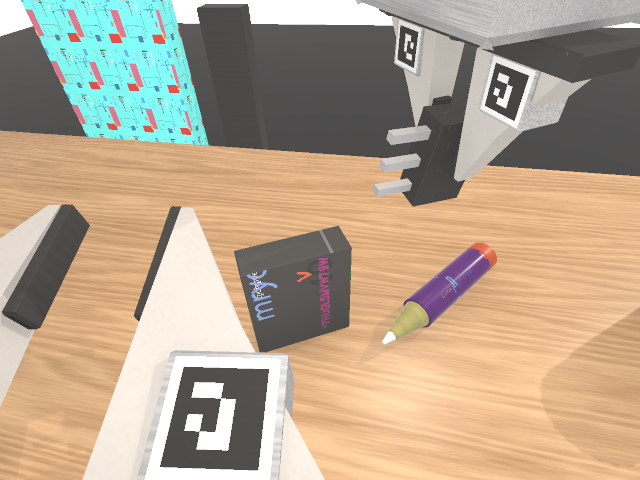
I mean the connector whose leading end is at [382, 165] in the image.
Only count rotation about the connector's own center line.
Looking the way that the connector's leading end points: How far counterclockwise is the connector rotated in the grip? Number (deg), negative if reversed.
+8
